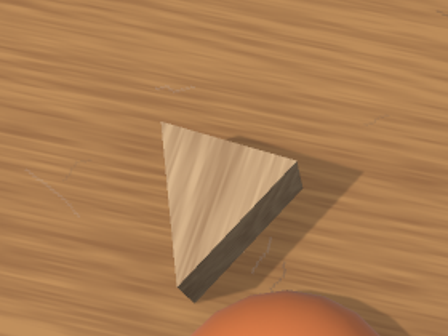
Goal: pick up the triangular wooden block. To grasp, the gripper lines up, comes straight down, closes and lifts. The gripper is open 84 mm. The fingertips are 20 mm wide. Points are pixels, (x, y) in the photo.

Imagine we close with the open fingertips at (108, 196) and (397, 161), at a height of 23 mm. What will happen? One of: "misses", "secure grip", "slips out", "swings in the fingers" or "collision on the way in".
secure grip
